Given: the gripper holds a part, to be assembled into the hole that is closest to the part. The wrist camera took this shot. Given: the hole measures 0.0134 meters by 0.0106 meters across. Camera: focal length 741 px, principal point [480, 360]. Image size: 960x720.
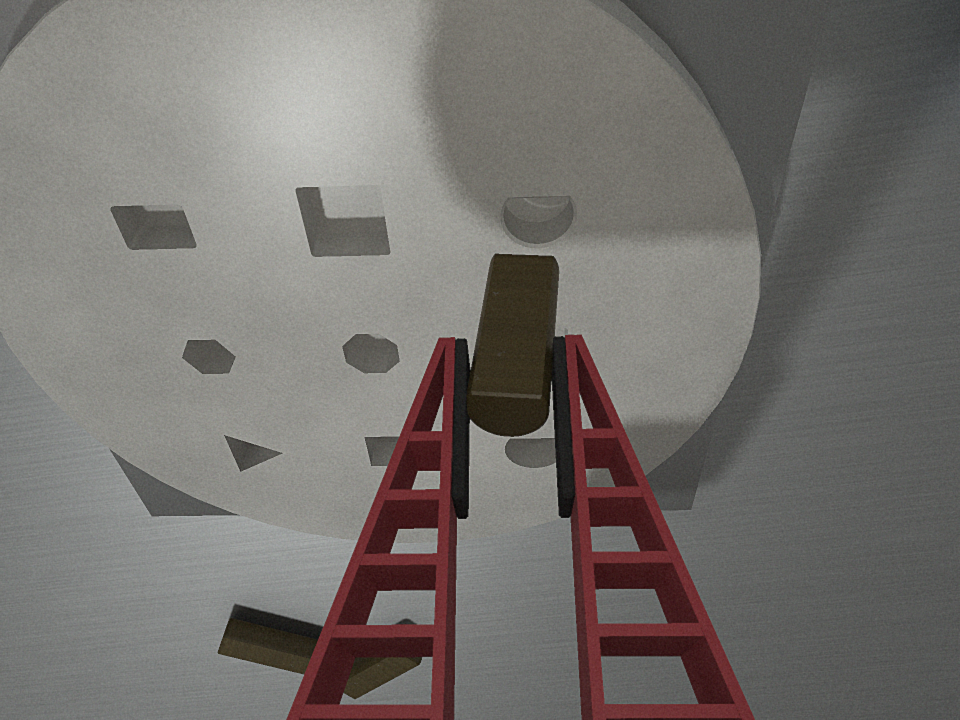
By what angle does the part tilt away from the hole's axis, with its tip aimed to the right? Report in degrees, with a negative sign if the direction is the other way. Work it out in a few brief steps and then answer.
Tip at [524, 269]
30 mm back along its center line: [509, 386]
If it were straight, that would be at [529, 386]
The difference has a component of 20.0 px to the left
At about 6.33 px/mm, that's 20.0 / 6.33 = 3.2 mm
Its back end leans asin(3.2 / 30) = 6° that way, so its tip points to the right
Answer: 6

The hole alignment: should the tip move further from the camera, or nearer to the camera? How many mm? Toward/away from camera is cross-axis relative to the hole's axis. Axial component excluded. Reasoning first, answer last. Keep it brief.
Tip at [524, 269], hole at [538, 217]
Gap along the axis ≈ 9.8 mm
Pushed straight in, it lands at [522, 238]
Its miss has a component of 20.4 px further from the camera
Scale that way ≈ 4.31 px/mm
Offset = 20.4 / 4.31 = 4.7 mm
Answer: Nearer, 4.7 mm

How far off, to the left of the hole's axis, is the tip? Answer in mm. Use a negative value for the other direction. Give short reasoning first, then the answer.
Tip at [524, 269], hole at [538, 217]
Gap along the axis ≈ 9.8 mm
Pushed straight in, it lands at [522, 238]
Its miss has a component of 16.9 px to the left
Scale that way ≈ 5.18 px/mm
Offset = 16.9 / 5.18 = 3.3 mm
Answer: 3.3

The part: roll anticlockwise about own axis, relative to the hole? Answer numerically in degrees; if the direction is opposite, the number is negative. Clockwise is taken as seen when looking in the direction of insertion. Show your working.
Across its tip, its midline runs from [491, 268] to [557, 270]
Matched to the hole, that would run from [491, 268] to [557, 270]
So it's rolled about 0°
Answer: 0

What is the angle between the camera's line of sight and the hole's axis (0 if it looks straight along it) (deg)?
34 degrees

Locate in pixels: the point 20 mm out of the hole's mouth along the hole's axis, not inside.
[543, 282]

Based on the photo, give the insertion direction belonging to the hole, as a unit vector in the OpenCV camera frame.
[0.02, -0.70, 0.71]

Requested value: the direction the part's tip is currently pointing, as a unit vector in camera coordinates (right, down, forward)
[0.12, -0.70, 0.70]

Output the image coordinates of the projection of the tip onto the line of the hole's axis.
[540, 247]
